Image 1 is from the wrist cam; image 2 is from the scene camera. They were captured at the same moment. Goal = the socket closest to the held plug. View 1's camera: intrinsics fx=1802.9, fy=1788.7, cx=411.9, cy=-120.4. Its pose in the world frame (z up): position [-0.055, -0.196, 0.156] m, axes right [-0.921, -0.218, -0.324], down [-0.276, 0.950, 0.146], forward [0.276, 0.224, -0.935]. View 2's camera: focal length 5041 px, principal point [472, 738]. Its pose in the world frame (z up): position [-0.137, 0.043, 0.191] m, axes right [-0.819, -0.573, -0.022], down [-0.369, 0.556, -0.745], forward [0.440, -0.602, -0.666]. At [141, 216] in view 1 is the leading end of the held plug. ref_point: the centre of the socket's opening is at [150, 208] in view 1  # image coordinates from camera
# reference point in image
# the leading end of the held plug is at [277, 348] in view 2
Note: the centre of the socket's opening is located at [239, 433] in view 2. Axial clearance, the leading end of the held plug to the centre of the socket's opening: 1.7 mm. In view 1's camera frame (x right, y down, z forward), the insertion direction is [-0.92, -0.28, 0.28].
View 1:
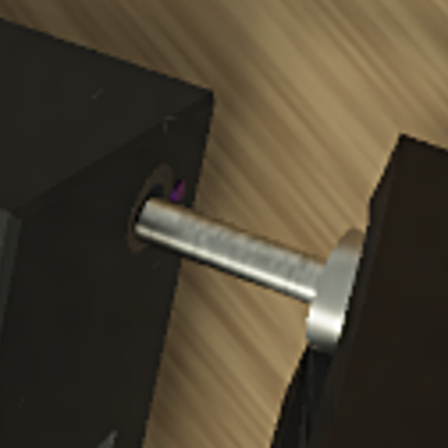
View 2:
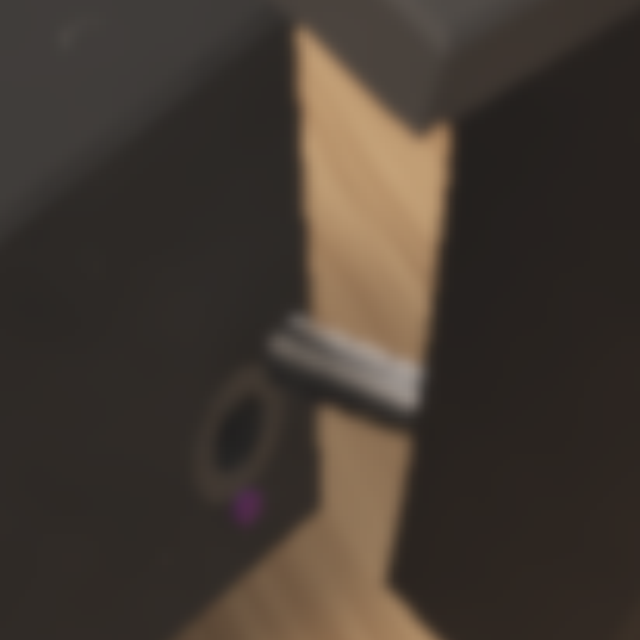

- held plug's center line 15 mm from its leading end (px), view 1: [300, 275]
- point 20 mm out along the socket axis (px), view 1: [356, 284]
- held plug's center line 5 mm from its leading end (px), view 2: [351, 378]
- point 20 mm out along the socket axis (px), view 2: [536, 560]
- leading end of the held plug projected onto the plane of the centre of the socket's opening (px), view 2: [253, 337]
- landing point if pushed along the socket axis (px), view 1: [124, 210]
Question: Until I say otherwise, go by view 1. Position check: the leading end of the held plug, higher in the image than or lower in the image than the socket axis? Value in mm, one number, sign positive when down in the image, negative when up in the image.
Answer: +0.9
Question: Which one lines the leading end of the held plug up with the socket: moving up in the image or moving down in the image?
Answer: up
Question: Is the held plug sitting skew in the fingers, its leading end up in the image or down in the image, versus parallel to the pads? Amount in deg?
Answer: down, 10 degrees
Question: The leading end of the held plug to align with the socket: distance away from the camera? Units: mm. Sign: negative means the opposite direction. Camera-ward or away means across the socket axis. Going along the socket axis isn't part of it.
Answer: +5.7
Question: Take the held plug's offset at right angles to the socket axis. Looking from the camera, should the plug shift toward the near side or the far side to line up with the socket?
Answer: Far side
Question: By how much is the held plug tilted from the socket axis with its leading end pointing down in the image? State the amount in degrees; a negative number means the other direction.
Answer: 0
